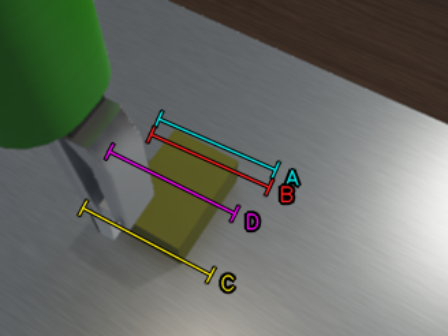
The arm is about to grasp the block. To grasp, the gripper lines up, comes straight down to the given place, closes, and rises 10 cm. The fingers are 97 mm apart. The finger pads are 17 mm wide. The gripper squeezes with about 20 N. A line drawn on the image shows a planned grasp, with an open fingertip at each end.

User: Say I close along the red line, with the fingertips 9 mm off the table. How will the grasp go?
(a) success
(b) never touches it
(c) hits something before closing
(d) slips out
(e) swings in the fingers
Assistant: a
